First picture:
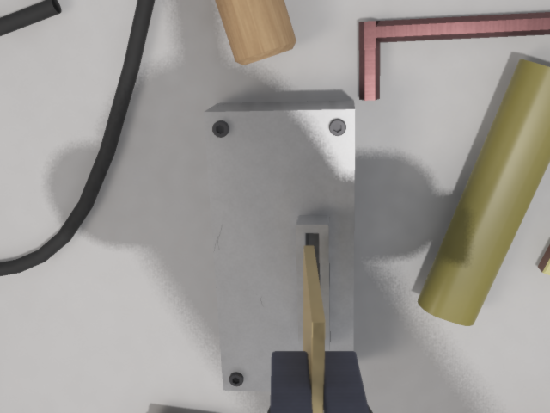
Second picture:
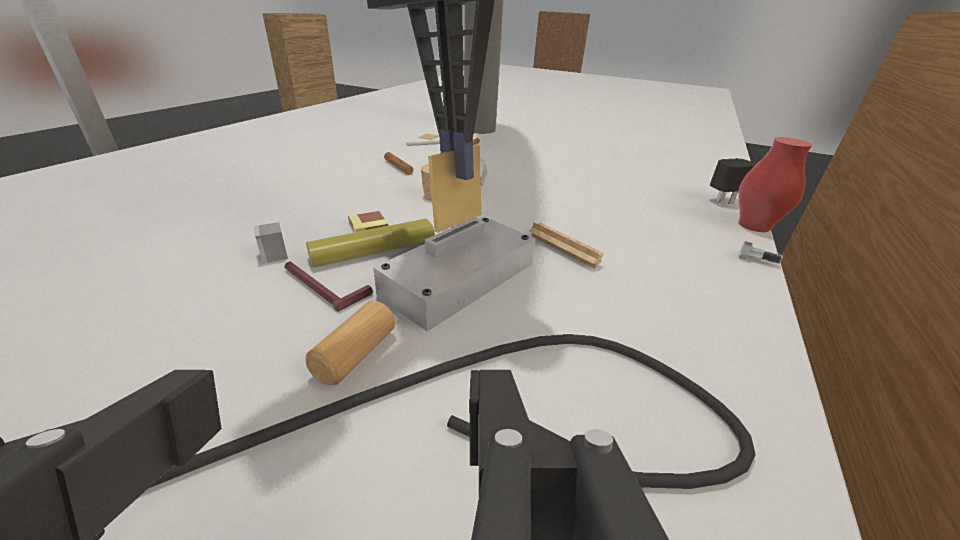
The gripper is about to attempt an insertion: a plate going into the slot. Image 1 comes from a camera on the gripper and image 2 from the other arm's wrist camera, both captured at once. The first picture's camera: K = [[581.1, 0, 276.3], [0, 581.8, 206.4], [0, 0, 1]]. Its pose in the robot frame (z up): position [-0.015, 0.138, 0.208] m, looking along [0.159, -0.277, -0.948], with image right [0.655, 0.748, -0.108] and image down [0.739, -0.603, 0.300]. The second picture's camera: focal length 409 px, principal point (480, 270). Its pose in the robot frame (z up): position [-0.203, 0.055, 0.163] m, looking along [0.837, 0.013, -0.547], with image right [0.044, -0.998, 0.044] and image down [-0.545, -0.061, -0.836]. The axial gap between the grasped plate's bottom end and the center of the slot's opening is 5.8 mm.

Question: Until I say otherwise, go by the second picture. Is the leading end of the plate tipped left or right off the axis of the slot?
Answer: right

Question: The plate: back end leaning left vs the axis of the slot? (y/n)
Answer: yes

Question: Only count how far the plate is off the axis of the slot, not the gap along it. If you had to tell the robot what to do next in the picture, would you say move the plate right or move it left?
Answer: I'd say move it left.

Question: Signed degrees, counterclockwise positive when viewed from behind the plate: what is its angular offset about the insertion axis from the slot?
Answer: -2

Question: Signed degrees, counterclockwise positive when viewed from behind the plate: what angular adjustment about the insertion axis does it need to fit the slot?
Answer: +2

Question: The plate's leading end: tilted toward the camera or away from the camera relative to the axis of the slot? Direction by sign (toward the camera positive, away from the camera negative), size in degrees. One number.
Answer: 5

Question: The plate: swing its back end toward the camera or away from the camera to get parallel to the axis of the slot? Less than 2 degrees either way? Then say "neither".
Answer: toward
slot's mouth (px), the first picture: (313, 293)
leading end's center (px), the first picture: (308, 304)
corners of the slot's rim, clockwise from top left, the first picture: (305, 233), (319, 233), (320, 349), (307, 349)
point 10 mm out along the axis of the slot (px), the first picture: (311, 307)
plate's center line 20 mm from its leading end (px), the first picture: (311, 336)
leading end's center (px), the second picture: (459, 223)
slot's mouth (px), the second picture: (456, 230)
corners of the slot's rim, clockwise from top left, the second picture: (431, 239), (474, 220), (479, 222), (435, 242)
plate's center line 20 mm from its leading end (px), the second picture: (457, 194)
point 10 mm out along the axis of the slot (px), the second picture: (456, 217)
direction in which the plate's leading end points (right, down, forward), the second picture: [0.03, 0.88, 0.48]
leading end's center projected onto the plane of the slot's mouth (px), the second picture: (458, 230)
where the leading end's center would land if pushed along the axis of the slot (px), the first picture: (309, 296)
